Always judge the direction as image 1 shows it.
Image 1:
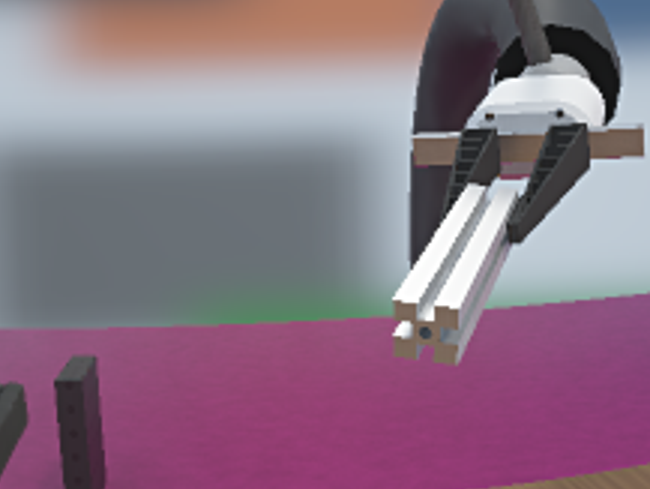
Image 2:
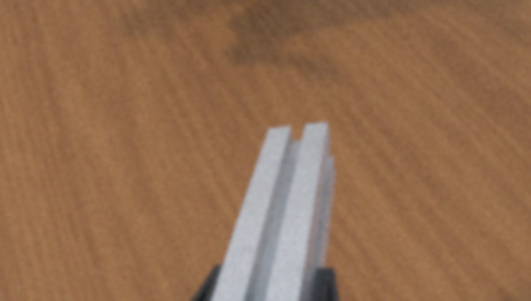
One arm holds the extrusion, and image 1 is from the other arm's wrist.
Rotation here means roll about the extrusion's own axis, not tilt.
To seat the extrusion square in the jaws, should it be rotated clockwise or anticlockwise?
anticlockwise
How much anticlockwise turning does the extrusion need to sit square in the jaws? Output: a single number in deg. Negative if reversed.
7
